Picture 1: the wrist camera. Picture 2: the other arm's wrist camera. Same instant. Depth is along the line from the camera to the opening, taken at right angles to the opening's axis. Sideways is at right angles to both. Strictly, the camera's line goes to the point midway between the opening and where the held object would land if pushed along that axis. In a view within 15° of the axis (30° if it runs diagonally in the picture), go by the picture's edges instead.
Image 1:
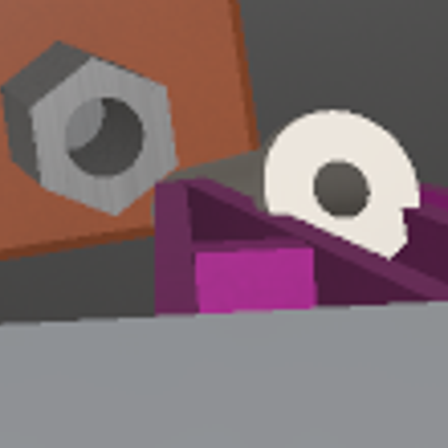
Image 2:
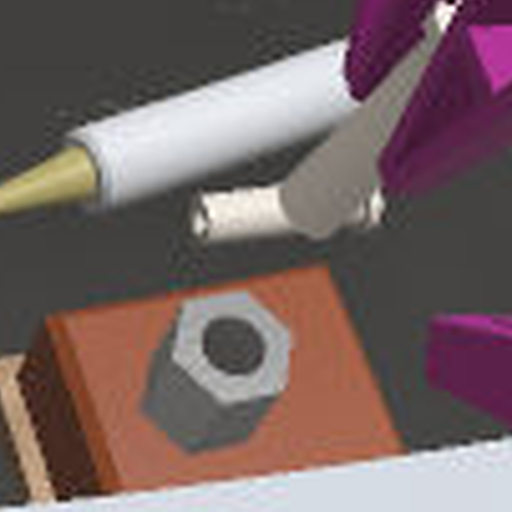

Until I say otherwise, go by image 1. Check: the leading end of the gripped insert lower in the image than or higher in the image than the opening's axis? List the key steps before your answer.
Leading end at (196,214), opening at (104,137)
Gap along the axis ≈ 28.1 mm
Pushed straight in, it lands at (98,147)
Its miss has a component of 10.2 px toward the bottom of the picture
Scale that way ≈ 9.77 px/mm
Offset = 10.2 / 9.77 = 1.0 mm
Answer: Lower
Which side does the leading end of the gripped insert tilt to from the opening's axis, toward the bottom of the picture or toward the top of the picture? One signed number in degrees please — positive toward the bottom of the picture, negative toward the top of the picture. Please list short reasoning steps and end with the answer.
Leading end at (196,214)
20 mm back along its center line: (288,198)
If it were straight, that would be at (296,282)
The difference has a component of 80.9 px toward the top of the picture
At about 13.98 px/mm, that's 80.9 / 13.98 = 5.8 mm
Its back end leans asin(5.8 / 20) = 17° that way, so its leading end points toward the bottom of the picture
Answer: 17
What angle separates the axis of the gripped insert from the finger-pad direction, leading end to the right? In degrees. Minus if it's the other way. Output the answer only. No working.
0
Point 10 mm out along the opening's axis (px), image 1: (135,157)
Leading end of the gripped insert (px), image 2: (307,209)
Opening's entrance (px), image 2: (233,345)
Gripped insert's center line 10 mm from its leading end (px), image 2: (363,154)
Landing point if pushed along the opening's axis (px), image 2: (224,341)
